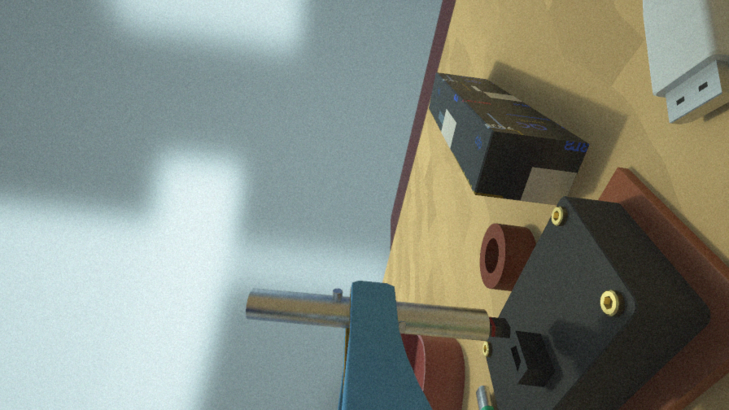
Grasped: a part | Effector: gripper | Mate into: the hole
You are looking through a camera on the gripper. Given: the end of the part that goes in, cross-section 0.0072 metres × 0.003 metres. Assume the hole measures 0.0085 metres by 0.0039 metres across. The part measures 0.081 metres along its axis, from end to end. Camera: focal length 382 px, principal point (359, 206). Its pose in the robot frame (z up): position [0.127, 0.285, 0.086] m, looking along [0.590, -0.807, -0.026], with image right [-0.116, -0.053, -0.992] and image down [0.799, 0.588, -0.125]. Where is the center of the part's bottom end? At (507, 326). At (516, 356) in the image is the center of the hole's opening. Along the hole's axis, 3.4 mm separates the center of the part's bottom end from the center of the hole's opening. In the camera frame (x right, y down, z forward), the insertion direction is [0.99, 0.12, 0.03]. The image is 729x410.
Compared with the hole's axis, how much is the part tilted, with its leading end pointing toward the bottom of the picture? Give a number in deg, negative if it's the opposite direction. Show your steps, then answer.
Leading end at (507, 326)
50 mm back along its center line: (348, 312)
If it were straight, that would be at (348, 308)
The difference has a component of 4.1 px toward the bottom of the picture
At about 3.33 px/mm, that's 4.1 / 3.33 = 1.2 mm
Its tail end leans asin(1.2 / 50) = 1° that way, so its leading end points toward the top of the picture
Answer: -1
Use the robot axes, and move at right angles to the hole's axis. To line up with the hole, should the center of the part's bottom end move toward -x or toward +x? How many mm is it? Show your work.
Move toward the bottom of the picture ≈ 8.5 mm, along [0.60, 0.80, 0.00]
Move away from the viewer ≈ 1.3 mm, along [0.80, -0.60, 0.00]
x: 8.5 × 0.6 + 1.3 × 0.8 = 6.1 mm
Answer: +x, 6.1 mm
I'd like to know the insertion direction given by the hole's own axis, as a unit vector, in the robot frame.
[0.00, 0.00, -1.00]
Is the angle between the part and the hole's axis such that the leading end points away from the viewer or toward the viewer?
Toward
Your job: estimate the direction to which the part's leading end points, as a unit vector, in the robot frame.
[-0.04, 0.00, -1.00]
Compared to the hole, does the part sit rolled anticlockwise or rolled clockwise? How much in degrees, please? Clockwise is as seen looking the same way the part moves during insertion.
Anticlockwise, 18°
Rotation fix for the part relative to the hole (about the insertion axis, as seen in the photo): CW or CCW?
CW
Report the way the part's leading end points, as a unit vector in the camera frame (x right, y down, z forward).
[1.00, 0.09, 0.01]
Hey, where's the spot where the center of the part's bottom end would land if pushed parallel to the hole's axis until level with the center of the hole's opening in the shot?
(517, 328)
